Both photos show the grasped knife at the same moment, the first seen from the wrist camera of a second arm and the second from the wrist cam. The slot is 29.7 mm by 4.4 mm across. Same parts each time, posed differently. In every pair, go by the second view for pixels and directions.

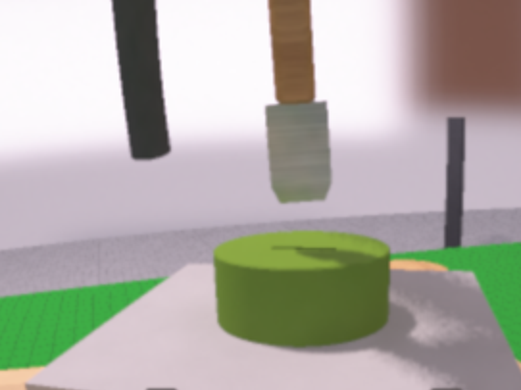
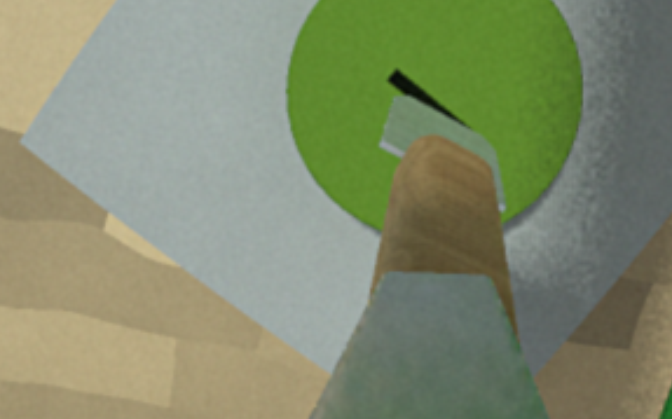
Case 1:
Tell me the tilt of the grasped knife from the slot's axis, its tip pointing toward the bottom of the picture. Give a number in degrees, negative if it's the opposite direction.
-9.2
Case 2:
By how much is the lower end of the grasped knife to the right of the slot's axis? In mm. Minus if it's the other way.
-0.3
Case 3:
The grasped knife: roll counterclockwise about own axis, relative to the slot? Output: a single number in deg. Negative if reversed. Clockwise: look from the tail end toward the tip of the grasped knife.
11.0
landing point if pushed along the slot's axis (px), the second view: (432, 109)
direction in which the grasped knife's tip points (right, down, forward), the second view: [0.05, -0.38, 0.93]

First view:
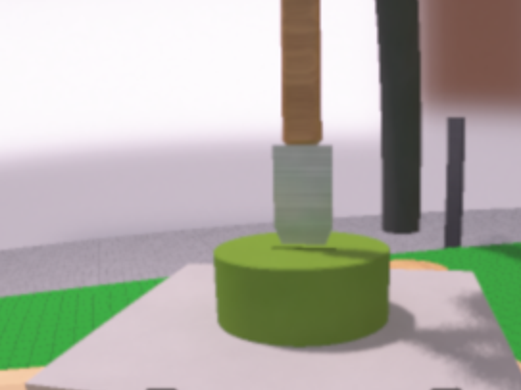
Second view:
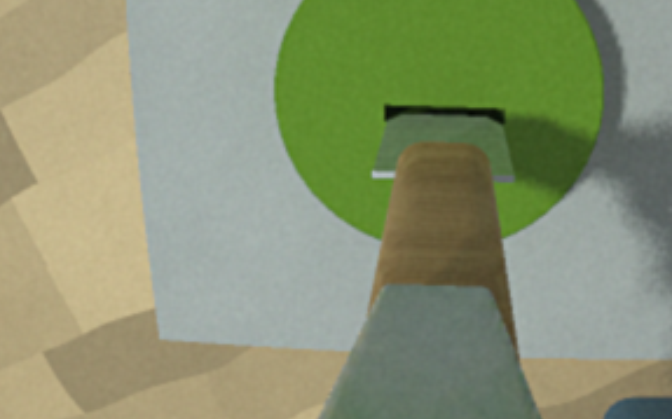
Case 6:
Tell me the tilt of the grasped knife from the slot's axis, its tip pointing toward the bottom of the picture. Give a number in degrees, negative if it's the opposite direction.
0.0
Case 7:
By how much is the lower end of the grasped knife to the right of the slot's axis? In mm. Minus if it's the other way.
0.0
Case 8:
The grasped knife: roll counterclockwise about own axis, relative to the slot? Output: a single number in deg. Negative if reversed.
0.0
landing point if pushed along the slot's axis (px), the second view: (444, 115)
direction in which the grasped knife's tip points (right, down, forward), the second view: [0.05, -0.38, 0.93]

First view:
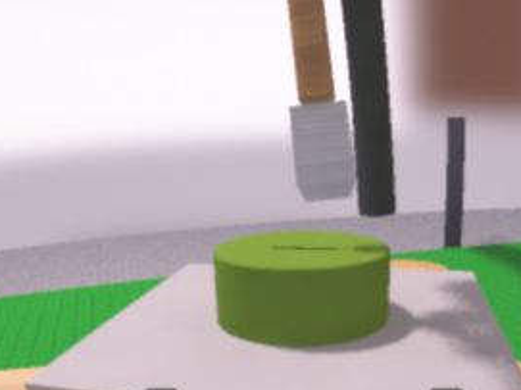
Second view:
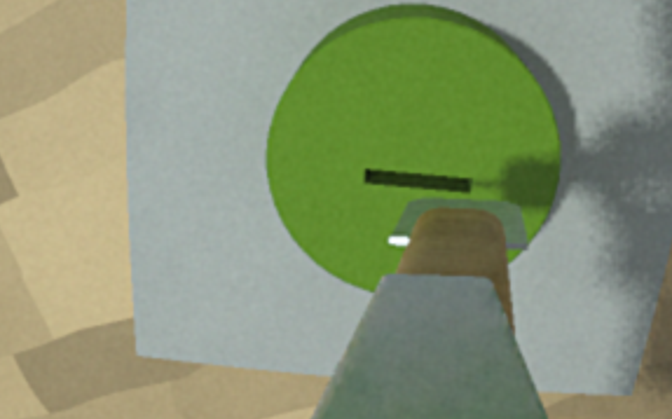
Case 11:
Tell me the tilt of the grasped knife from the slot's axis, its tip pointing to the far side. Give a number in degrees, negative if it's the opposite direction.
10.9
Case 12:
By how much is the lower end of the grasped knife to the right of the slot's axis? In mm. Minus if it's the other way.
11.3
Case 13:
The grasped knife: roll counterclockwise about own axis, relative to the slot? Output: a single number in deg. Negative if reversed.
4.7
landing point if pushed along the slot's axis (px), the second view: (458, 172)
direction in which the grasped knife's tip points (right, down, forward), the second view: [0.10, -0.21, 0.97]

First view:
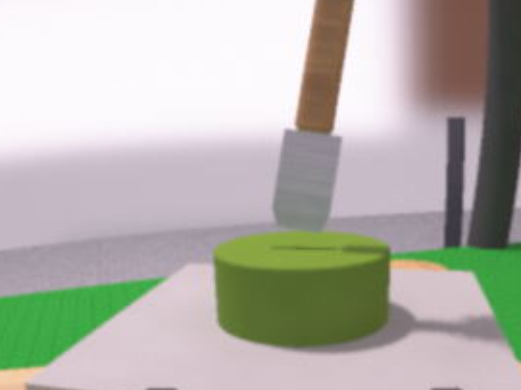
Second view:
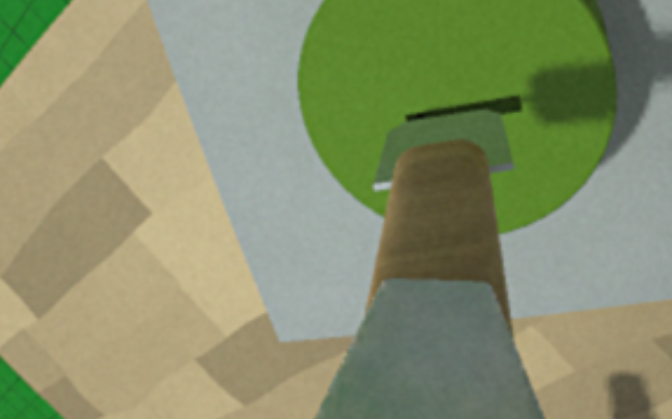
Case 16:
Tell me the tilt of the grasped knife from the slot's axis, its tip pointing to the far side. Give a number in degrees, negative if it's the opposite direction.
9.6
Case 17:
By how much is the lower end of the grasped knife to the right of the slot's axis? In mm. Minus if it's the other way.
-4.0
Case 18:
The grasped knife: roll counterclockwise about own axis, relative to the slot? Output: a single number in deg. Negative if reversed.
-3.6
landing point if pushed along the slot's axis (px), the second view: (448, 104)
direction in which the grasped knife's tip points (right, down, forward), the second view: [0.05, -0.38, 0.93]

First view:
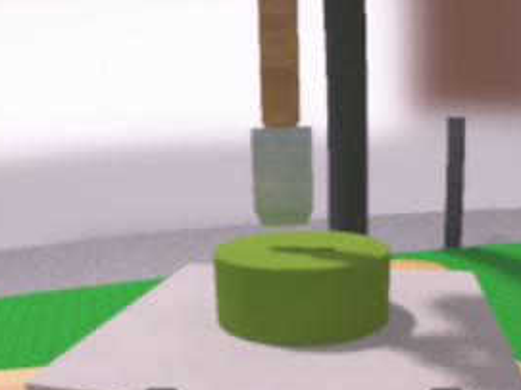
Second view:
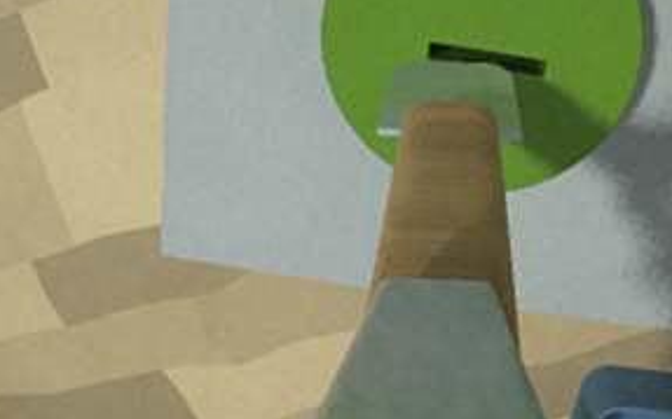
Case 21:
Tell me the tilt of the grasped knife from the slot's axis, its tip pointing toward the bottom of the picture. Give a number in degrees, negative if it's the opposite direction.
-3.7
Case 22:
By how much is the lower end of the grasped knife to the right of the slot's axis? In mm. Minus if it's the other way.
-8.6
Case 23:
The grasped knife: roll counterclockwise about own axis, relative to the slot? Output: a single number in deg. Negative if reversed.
7.0
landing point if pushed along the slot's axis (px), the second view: (452, 54)
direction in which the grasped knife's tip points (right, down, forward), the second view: [0.06, -0.47, 0.88]

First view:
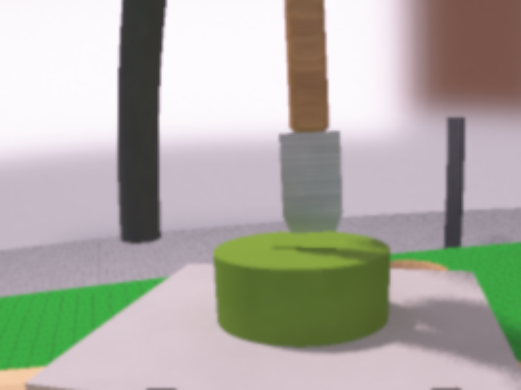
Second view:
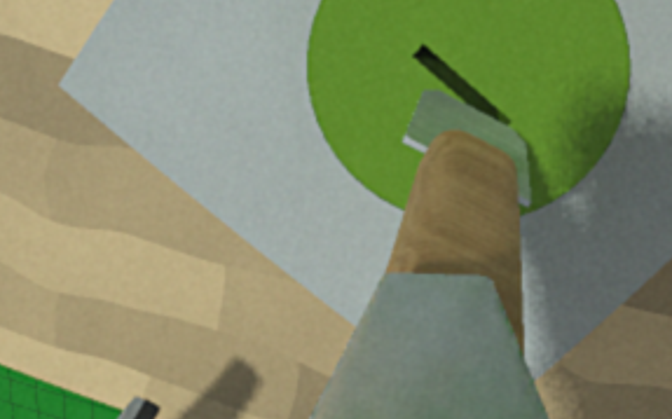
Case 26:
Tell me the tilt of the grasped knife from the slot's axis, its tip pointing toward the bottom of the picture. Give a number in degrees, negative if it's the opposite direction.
-0.5
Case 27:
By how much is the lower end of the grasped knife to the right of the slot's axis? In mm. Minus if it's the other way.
3.1
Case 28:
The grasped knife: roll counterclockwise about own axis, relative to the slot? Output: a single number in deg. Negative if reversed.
14.2
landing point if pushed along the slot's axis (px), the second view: (474, 103)
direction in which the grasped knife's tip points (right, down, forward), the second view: [0.11, -0.39, 0.91]
